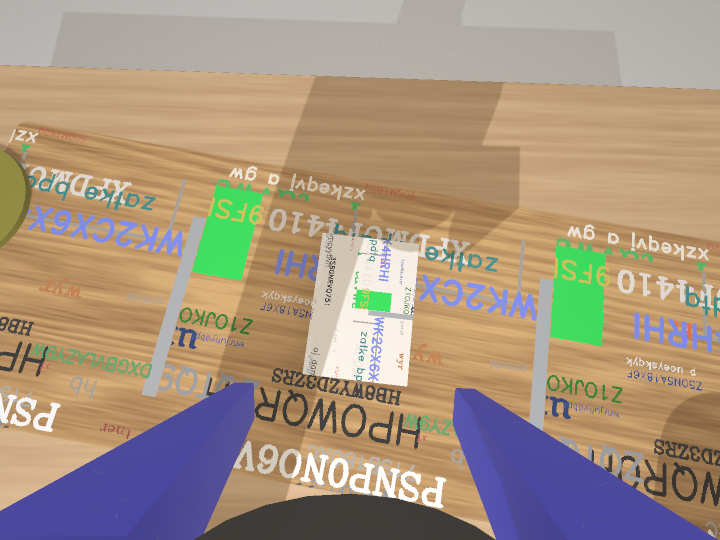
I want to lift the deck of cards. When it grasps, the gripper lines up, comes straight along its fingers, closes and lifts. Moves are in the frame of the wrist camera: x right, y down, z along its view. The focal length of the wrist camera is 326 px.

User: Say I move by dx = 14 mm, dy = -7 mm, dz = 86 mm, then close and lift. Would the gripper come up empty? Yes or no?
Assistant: Yes
